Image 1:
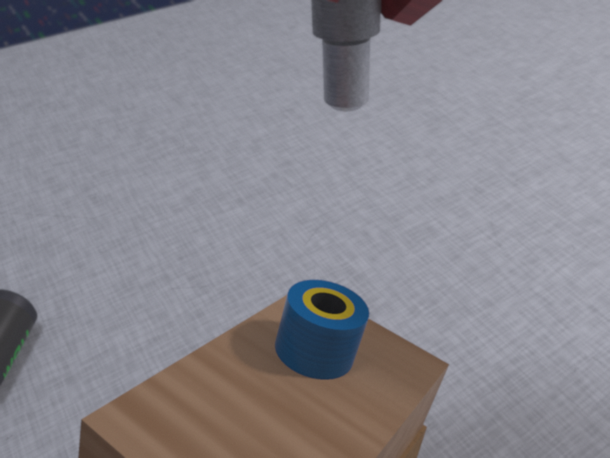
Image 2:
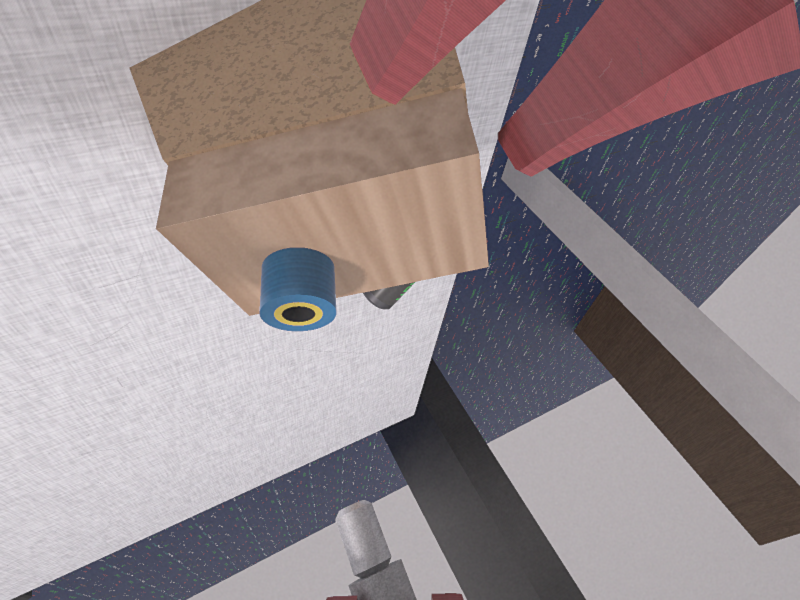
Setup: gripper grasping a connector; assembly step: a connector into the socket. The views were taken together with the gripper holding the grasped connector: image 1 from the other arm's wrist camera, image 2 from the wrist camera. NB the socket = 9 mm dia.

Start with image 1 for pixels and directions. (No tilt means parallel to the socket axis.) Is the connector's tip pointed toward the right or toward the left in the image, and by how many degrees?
Toward the right, 14°
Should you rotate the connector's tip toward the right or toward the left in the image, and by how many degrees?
Toward the left, 14°
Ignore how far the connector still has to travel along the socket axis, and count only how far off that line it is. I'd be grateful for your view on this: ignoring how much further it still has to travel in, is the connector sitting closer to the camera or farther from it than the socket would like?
closer
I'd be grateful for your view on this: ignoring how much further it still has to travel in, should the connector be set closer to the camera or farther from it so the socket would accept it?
farther
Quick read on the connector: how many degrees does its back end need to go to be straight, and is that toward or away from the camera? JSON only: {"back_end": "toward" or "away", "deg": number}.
{"back_end": "away", "deg": 11}
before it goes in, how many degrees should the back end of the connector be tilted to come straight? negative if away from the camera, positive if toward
-11°
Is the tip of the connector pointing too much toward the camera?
No
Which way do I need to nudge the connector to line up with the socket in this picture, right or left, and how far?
Right, 7.8 mm
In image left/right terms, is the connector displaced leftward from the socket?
Yes
